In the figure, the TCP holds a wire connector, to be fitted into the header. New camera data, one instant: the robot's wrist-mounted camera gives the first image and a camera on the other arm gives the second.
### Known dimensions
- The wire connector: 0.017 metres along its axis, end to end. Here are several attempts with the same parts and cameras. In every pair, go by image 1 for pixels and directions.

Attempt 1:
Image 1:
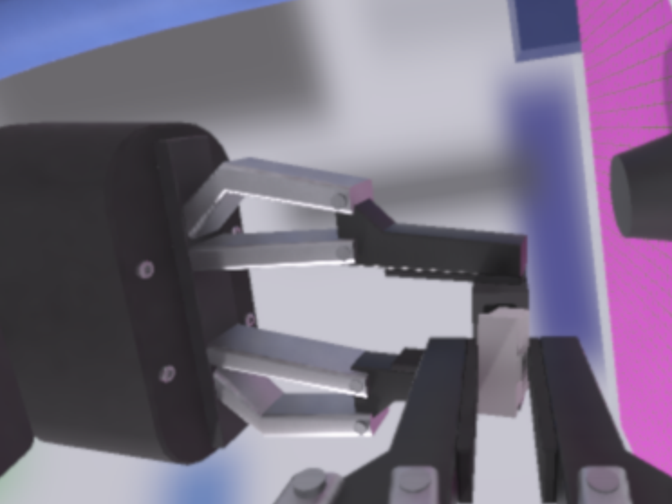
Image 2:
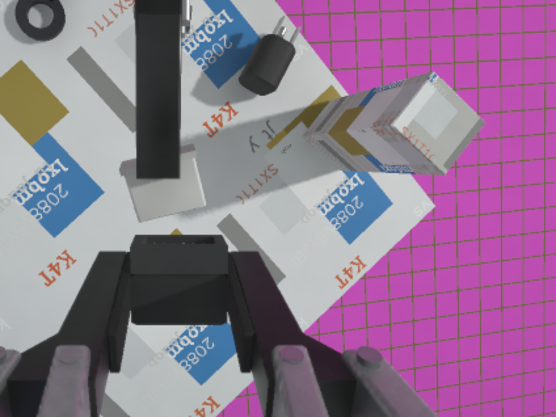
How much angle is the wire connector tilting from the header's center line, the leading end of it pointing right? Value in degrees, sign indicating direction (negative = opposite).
+13
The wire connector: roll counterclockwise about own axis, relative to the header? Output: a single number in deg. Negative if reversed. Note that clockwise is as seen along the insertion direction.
0
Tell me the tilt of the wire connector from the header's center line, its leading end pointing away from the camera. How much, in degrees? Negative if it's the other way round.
+15
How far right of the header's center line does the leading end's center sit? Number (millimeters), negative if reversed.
+3.0
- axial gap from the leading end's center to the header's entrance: 8.9 mm

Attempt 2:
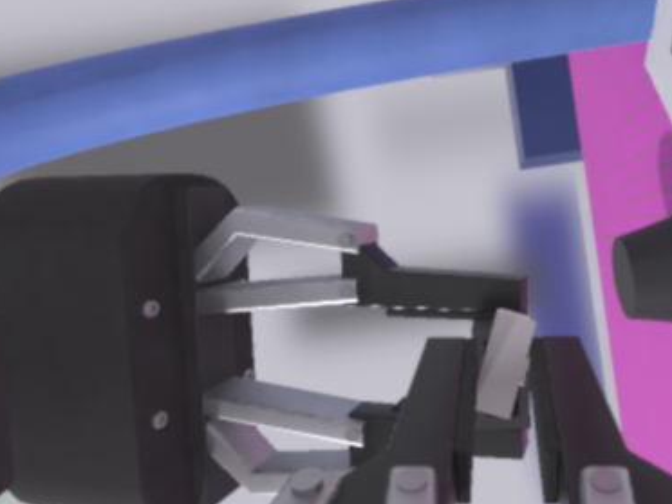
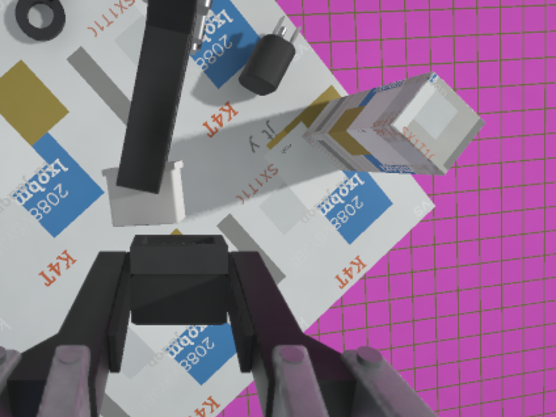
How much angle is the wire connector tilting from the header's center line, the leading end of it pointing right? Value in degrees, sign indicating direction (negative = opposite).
0
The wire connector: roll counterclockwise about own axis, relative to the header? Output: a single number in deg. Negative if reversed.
-16
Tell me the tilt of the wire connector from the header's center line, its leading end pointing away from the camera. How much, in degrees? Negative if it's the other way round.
+6
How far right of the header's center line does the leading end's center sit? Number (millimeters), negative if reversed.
+0.6
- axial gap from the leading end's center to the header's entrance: 5.3 mm

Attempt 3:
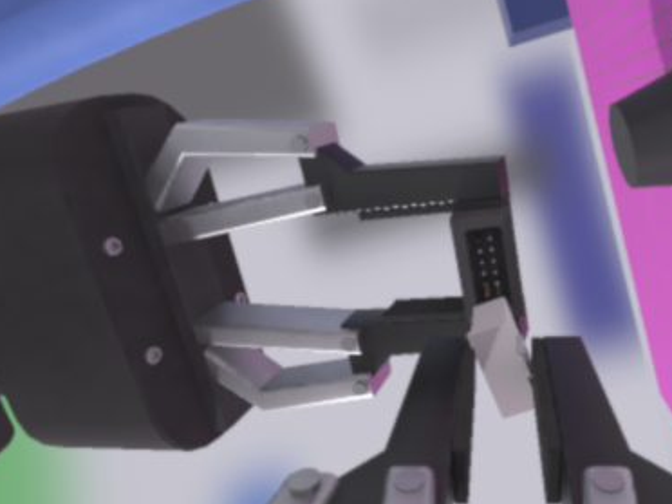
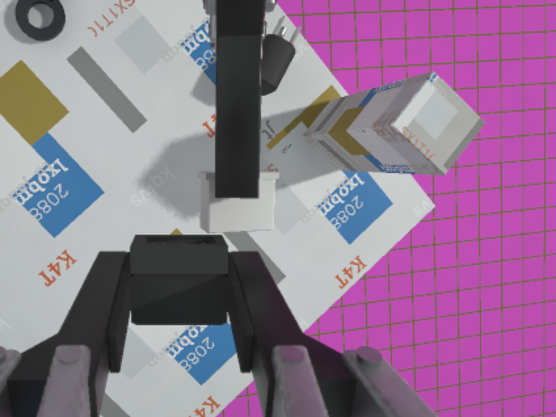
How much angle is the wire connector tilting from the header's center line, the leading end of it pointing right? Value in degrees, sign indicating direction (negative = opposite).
0
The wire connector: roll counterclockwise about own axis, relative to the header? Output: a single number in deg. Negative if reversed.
+12
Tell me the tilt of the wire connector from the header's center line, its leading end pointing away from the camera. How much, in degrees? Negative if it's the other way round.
0
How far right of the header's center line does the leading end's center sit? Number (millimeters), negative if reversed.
+3.5
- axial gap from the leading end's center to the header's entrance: 3.2 mm

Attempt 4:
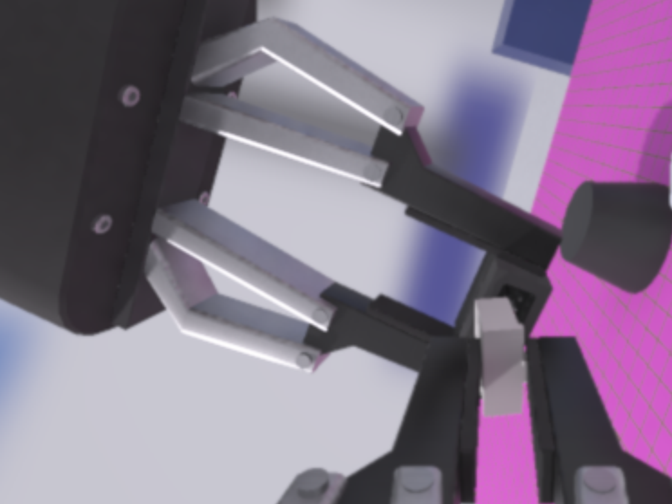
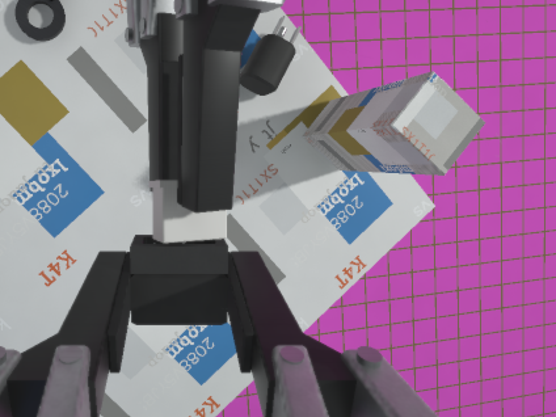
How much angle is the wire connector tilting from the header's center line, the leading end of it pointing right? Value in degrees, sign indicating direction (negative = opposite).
-4
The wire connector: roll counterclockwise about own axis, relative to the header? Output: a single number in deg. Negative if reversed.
+24
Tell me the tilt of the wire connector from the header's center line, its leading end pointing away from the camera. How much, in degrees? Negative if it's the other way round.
-2
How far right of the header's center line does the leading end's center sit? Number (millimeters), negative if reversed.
-3.2
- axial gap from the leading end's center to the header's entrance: 0.8 mm

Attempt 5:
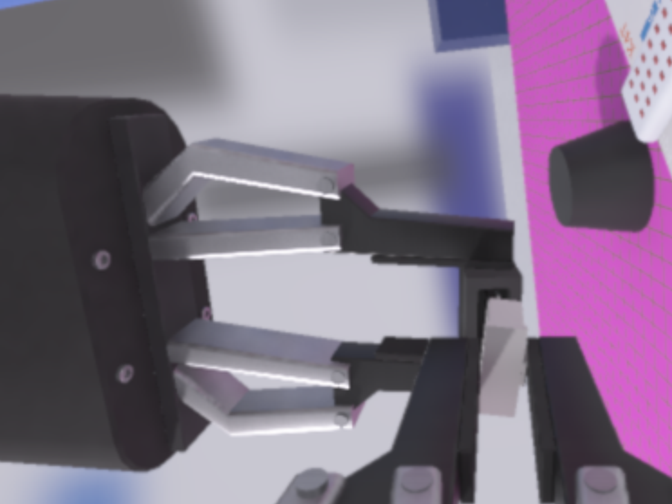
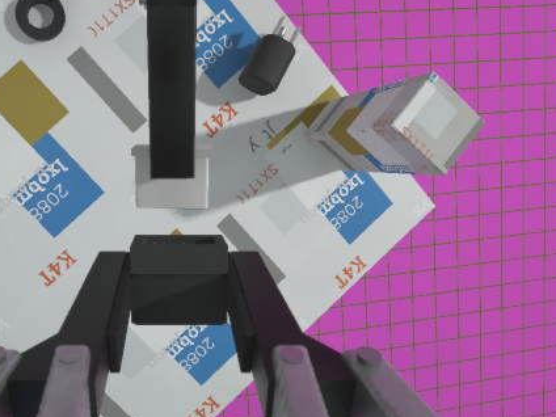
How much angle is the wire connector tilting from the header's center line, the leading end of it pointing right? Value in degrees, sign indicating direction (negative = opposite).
+8
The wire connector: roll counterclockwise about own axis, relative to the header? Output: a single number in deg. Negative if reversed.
-5
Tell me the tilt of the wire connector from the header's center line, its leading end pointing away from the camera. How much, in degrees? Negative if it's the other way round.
+3
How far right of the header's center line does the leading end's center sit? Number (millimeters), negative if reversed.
+0.7
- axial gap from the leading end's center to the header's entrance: 10.9 mm

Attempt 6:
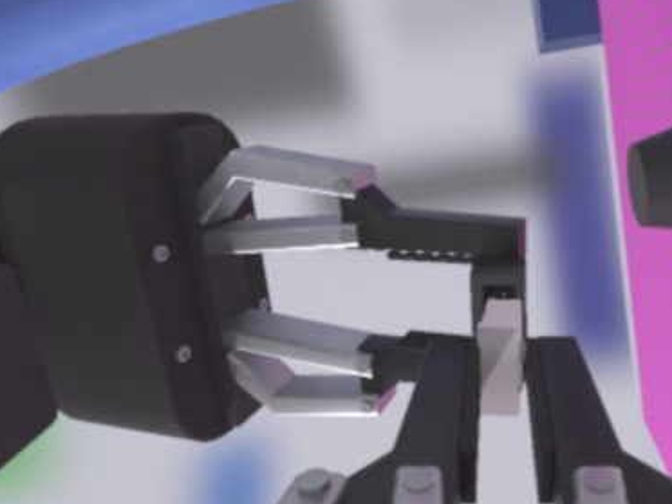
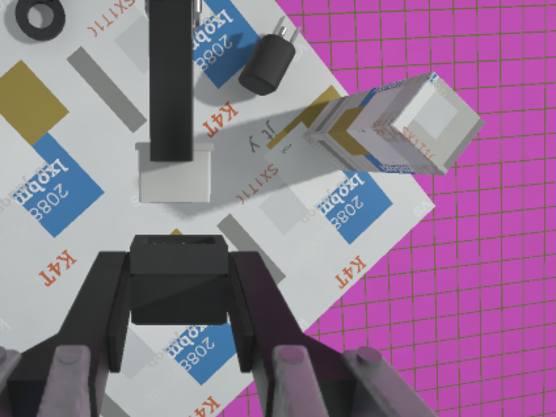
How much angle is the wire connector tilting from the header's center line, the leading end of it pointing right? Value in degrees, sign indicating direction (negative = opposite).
+3
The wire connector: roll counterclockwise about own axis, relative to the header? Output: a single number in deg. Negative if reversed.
-1
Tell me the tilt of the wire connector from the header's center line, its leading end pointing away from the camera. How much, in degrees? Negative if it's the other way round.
0
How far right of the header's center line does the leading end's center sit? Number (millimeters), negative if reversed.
+1.8
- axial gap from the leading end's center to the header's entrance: 11.9 mm
